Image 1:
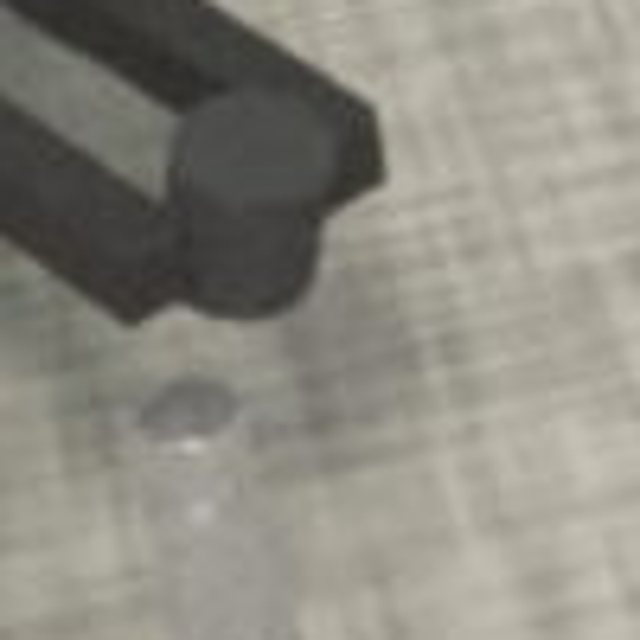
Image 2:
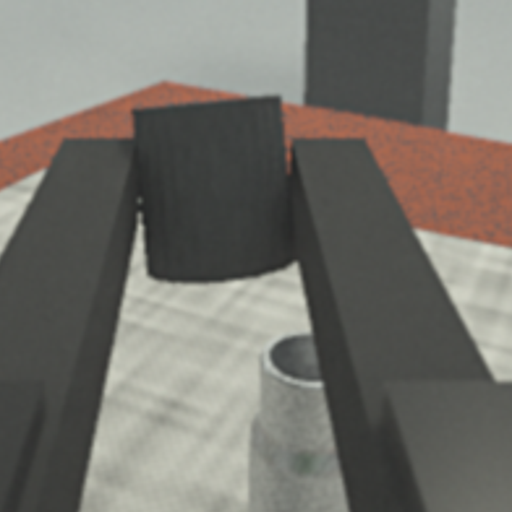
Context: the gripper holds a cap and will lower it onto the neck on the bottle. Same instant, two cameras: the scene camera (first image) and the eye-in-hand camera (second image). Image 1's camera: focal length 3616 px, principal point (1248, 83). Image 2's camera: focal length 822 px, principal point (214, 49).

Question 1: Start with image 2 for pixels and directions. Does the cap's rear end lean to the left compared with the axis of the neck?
Yes
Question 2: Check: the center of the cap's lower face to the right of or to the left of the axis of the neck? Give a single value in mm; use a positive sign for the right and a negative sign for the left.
-12.6
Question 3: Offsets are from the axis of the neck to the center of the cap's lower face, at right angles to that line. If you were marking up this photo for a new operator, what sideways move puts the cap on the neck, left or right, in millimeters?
Right, 12.6 mm
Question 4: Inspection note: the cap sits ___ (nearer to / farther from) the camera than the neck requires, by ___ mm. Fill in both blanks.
Nearer to, 3.4 mm
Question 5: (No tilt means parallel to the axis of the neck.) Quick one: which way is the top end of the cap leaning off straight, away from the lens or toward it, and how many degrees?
Away from the lens, 15.4°
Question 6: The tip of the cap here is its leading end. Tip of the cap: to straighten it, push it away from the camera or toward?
Away
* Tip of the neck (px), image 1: (187, 410)
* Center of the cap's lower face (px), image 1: (236, 264)
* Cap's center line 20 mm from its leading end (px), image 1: (252, 162)
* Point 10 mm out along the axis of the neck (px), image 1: (175, 353)
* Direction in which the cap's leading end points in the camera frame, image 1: [-0.29, 0.70, 0.65]
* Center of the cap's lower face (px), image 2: (222, 265)
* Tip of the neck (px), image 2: (309, 357)
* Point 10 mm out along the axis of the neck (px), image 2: (311, 295)
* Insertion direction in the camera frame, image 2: [0.00, 0.97, 0.23]
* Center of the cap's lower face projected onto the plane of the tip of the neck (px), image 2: (221, 367)
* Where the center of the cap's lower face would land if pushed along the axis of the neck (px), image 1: (254, 355)
